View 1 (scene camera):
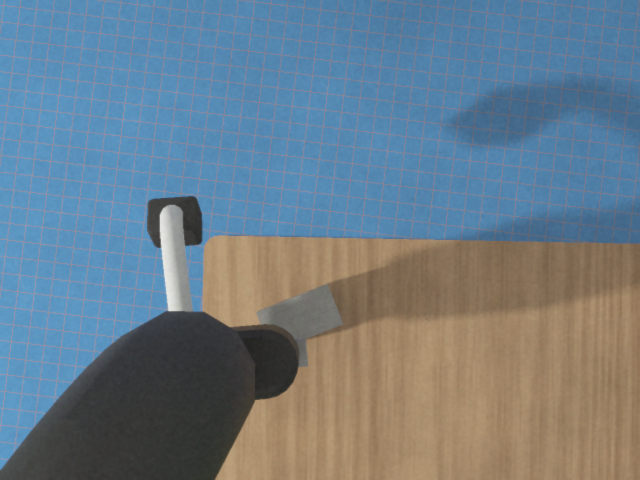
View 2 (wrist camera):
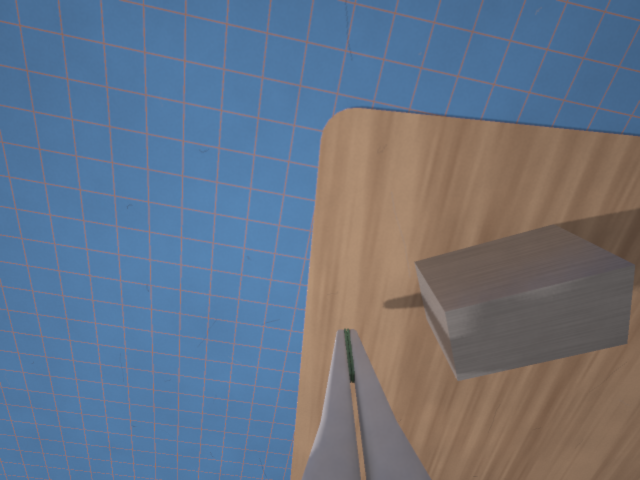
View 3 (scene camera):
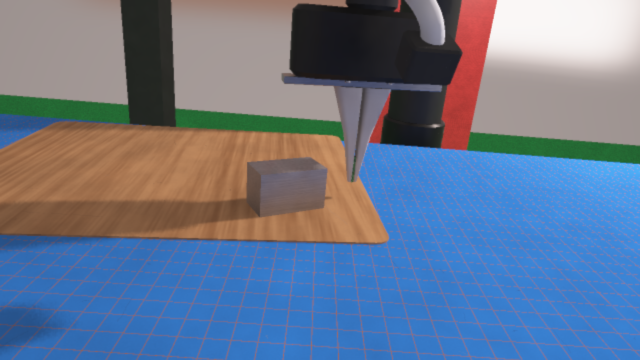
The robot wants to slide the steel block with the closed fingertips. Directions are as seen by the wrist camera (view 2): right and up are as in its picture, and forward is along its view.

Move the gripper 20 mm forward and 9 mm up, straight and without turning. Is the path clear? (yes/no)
no

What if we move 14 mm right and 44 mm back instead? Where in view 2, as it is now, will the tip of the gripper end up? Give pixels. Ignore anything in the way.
(412, 381)

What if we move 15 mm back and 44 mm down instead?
(350, 465)
